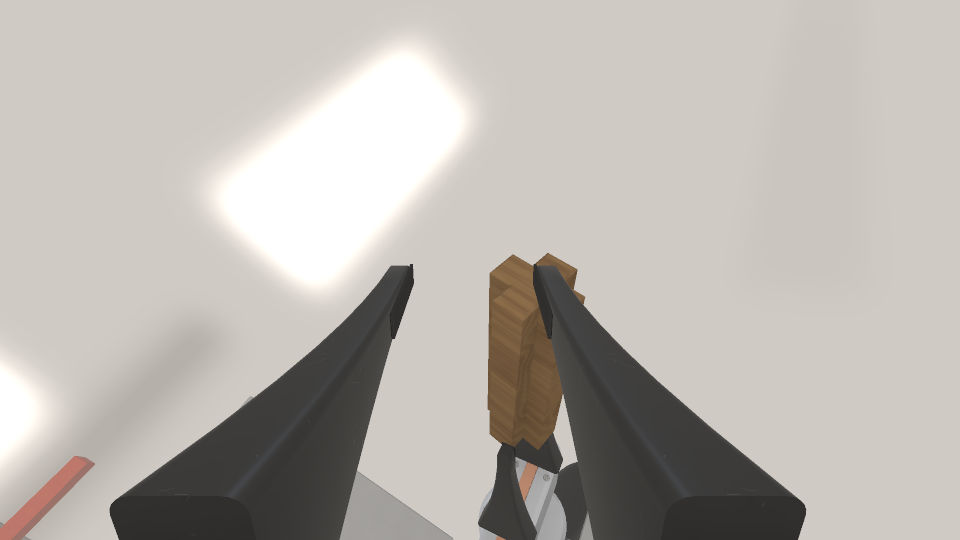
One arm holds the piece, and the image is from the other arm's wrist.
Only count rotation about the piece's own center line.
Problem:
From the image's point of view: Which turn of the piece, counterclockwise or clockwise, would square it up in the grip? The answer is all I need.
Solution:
Counterclockwise

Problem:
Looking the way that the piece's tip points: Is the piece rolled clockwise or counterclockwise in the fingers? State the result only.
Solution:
Counterclockwise

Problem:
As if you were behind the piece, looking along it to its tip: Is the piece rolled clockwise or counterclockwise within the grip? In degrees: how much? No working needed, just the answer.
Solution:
Counterclockwise, 16°
